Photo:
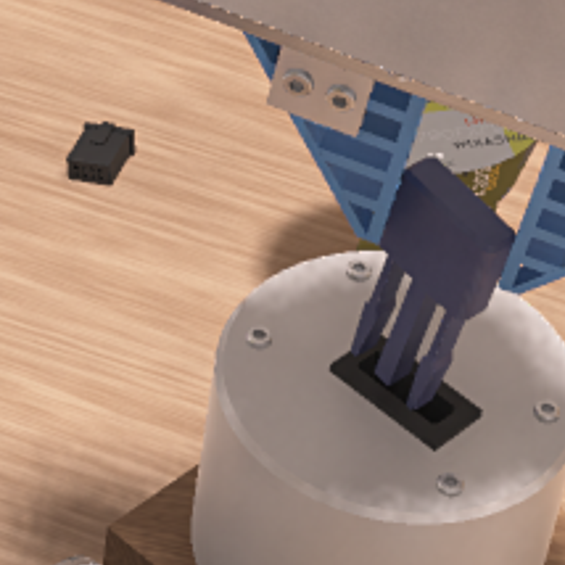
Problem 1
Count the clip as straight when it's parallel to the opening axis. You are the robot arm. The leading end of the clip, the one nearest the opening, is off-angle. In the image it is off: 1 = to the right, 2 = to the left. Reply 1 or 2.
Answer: 2

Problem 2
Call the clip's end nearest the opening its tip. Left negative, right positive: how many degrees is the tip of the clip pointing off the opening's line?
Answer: -7°

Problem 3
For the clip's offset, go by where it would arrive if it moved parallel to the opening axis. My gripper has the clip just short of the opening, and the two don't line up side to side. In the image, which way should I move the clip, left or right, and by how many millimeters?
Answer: Right, 3.5 mm

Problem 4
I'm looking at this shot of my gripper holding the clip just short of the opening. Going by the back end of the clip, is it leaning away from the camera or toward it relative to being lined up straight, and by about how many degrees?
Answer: Toward the camera, 3°

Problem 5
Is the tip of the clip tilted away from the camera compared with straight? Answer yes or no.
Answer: yes

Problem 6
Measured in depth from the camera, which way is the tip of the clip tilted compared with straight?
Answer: Away from the camera

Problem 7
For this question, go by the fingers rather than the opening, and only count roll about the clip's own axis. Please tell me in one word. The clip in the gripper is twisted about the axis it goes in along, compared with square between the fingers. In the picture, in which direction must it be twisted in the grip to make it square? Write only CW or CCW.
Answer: CCW

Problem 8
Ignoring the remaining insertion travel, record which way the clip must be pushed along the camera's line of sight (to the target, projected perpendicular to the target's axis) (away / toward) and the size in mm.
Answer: Toward, 1.2 mm

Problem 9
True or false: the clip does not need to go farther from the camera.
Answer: True
